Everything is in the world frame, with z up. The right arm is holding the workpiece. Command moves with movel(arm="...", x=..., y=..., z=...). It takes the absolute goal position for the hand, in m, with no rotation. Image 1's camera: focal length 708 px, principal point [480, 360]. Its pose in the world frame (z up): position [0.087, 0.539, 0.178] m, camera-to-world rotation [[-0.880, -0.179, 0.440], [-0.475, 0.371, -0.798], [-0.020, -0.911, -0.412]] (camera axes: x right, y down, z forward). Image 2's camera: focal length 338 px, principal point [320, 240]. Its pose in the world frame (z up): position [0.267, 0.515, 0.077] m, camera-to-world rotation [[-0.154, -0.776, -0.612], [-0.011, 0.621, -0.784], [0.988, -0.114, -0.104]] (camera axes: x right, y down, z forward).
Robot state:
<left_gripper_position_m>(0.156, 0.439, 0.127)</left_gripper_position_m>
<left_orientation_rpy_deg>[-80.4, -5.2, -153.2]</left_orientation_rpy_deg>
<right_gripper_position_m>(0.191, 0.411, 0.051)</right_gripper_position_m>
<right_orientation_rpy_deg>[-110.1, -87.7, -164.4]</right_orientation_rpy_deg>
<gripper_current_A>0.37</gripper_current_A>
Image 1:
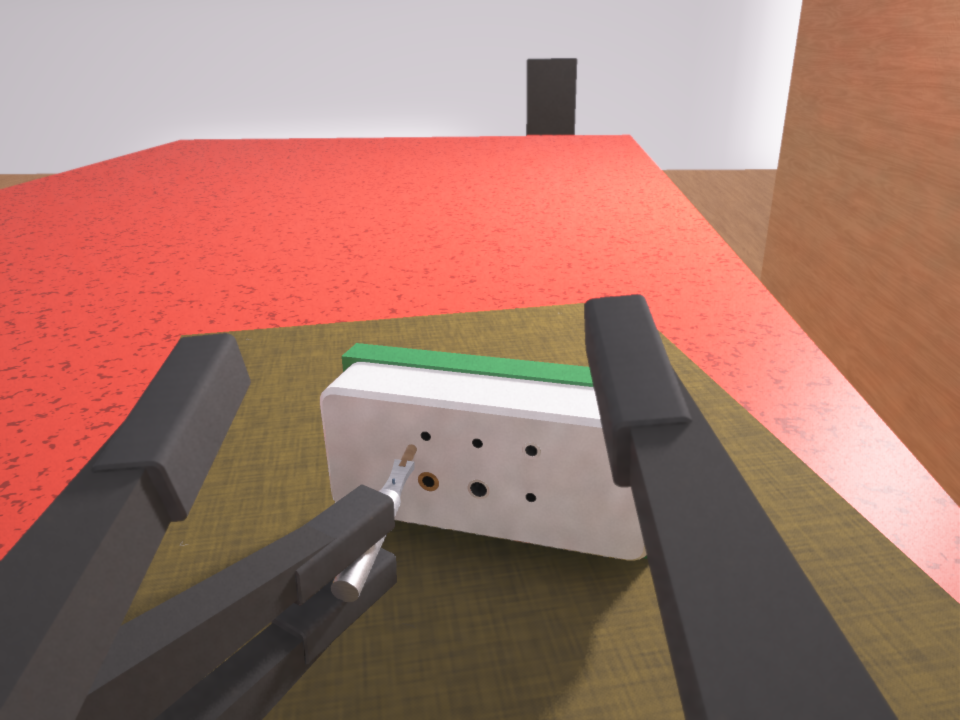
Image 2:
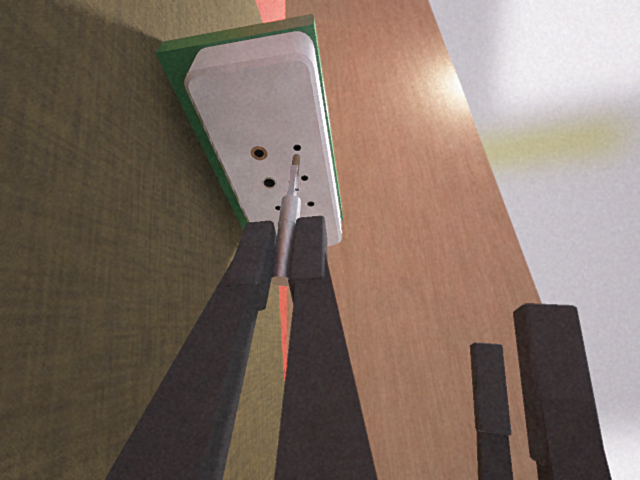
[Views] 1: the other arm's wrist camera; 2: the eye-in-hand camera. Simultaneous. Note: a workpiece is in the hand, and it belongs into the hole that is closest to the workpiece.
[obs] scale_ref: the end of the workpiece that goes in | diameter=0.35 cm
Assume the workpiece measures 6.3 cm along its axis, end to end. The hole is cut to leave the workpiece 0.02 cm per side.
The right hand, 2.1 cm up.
movel(arm="right", x=0.191, y=0.411, z=0.072)
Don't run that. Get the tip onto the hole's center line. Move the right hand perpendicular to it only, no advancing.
movel(arm="right", x=0.190, y=0.411, z=0.051)
